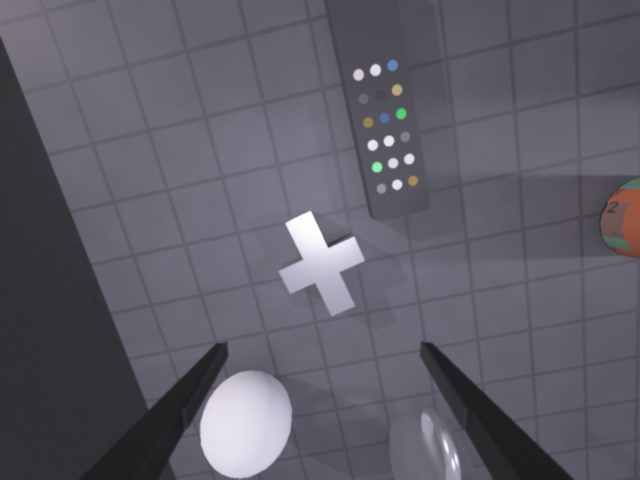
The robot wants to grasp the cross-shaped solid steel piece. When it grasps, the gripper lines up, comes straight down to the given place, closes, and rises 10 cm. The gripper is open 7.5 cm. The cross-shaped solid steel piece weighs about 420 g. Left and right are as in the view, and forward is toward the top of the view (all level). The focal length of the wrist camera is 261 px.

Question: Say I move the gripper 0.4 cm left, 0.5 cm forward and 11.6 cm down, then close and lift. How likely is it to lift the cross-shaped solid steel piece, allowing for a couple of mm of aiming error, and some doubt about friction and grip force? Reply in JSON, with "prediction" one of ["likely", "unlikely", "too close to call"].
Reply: {"prediction": "too close to call"}

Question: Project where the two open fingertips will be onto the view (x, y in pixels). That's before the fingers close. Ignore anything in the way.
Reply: [273, 258] and [364, 257]

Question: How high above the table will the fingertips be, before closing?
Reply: 1.1 cm

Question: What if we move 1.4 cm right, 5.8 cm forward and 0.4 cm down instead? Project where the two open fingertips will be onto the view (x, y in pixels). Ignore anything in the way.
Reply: [259, 197] and [465, 196]

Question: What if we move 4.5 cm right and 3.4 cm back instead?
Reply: [340, 423] and [522, 423]
